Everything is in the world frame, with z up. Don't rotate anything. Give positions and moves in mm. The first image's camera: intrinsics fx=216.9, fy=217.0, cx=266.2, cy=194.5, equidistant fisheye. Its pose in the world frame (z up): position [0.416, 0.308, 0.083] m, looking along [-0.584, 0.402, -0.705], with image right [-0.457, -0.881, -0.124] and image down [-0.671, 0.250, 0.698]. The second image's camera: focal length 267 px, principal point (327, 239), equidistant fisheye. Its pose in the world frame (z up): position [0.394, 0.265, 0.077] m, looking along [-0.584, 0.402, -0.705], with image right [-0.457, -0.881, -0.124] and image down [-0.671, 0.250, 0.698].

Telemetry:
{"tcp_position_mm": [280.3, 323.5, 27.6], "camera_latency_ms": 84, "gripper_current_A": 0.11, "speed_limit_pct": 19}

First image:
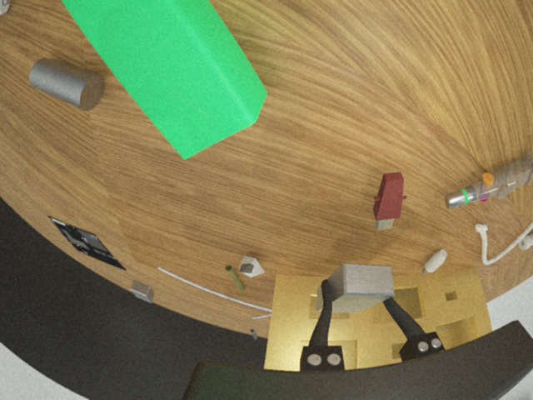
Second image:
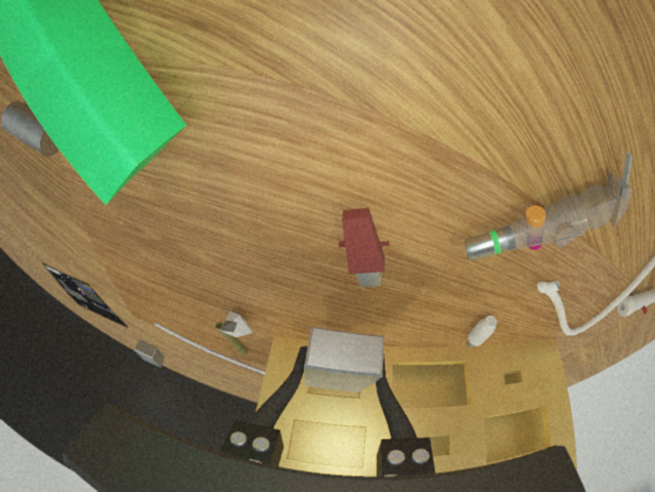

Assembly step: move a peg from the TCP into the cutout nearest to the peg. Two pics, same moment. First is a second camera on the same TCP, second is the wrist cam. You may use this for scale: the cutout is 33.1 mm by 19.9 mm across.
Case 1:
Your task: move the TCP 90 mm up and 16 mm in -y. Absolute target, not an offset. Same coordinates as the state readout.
[280.3, 307.5, 117.6]
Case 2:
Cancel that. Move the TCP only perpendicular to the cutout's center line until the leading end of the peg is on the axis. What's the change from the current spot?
[-0.1, -0.1, -2.2]
